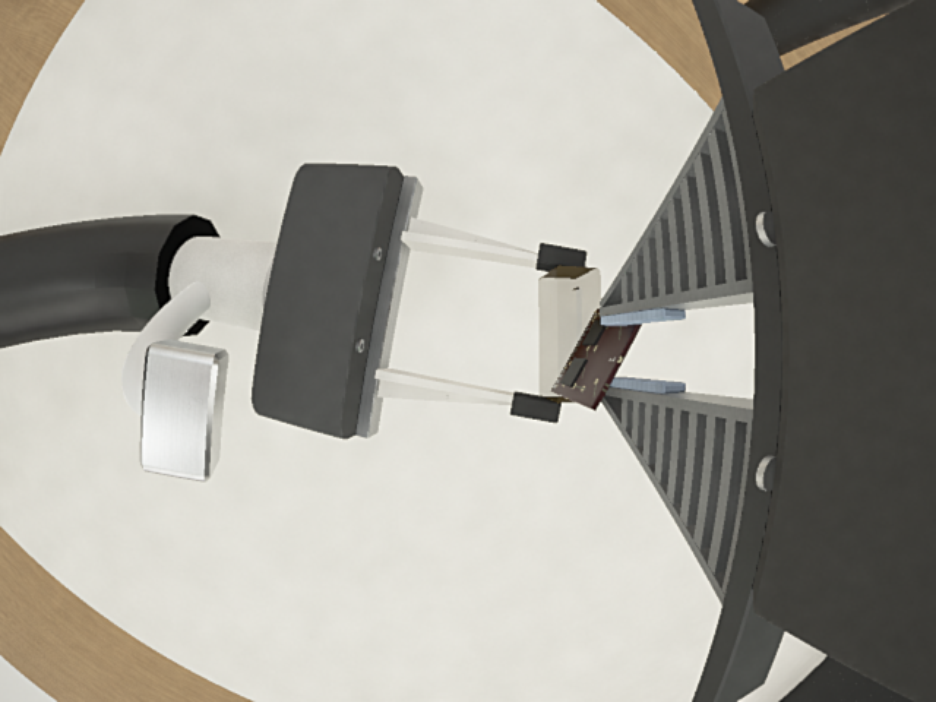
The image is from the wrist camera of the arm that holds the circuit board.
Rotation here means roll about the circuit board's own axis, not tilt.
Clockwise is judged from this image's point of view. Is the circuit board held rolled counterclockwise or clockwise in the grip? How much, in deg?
30.4° clockwise
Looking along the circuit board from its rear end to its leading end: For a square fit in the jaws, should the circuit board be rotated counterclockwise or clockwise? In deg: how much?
30.4° counterclockwise
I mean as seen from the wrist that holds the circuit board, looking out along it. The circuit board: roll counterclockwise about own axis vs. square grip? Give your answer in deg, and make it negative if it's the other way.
-30.4
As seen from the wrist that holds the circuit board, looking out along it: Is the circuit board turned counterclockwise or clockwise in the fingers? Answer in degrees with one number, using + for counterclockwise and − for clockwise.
-30.4
